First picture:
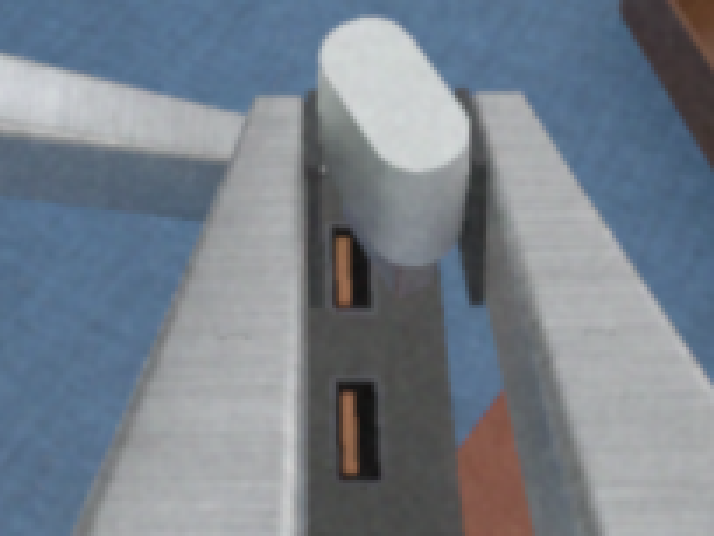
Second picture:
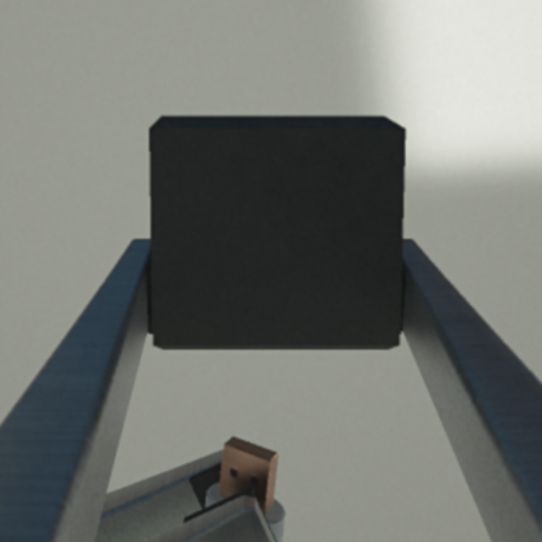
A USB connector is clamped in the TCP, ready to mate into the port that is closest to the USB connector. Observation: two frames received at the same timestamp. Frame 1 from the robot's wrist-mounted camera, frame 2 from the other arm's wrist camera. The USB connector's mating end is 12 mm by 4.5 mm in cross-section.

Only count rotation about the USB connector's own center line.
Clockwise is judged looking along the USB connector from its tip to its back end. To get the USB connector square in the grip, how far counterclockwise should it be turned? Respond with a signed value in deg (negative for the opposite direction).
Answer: +28
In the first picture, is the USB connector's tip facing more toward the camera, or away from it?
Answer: away
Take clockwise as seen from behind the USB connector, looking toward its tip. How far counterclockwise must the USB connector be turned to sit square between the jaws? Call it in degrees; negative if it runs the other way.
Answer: -28
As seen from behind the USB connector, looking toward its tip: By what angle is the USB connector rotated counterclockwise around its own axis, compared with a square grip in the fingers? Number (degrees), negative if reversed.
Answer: +28
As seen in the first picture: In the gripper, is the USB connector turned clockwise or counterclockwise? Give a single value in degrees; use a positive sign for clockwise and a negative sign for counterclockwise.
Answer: -28
